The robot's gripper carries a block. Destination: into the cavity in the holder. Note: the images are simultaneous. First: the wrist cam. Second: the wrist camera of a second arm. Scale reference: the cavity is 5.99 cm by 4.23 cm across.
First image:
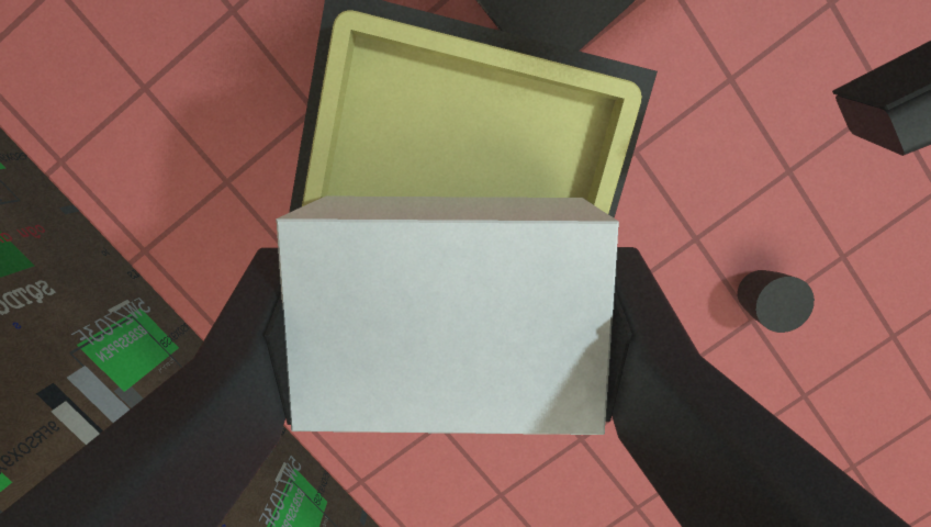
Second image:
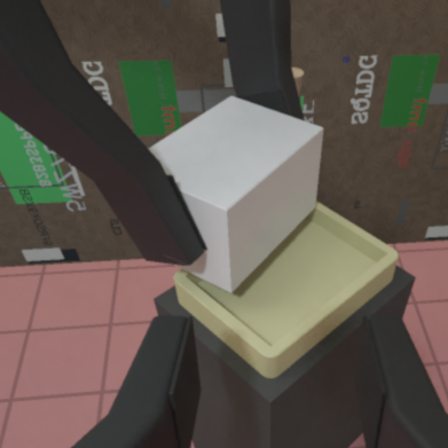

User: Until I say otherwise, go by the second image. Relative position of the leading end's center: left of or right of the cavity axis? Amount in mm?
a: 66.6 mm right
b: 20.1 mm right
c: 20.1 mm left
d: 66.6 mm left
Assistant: c
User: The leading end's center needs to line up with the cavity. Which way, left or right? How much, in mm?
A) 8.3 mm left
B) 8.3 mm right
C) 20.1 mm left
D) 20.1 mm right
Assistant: D
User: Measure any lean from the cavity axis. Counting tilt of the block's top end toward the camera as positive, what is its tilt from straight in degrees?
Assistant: -2°
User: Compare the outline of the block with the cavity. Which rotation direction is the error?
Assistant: Counterclockwise
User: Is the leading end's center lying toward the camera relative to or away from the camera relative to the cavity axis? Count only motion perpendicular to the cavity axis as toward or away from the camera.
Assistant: away
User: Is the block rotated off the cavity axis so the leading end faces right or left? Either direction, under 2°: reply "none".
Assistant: none
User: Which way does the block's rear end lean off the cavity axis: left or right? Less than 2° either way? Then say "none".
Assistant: none
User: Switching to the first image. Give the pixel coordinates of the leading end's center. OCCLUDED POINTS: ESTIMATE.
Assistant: [453, 281]
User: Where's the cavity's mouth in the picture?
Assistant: [467, 163]
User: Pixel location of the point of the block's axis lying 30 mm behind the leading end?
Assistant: [447, 325]
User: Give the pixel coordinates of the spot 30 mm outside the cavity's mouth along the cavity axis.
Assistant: [472, 173]
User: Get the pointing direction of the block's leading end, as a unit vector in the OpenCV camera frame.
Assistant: [0.01, -0.23, 0.97]
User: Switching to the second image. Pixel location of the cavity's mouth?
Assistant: [289, 264]
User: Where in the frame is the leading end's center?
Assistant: [233, 227]
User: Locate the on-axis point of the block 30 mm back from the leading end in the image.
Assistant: [229, 153]
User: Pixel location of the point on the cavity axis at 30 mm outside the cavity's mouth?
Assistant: [292, 194]
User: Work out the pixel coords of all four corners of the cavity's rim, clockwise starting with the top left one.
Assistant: [184, 275], [303, 200], [388, 253], [270, 346]
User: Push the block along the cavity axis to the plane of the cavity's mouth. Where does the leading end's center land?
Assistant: [233, 232]
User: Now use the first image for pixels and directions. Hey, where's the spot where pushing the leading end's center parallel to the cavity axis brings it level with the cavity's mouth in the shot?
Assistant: [453, 278]
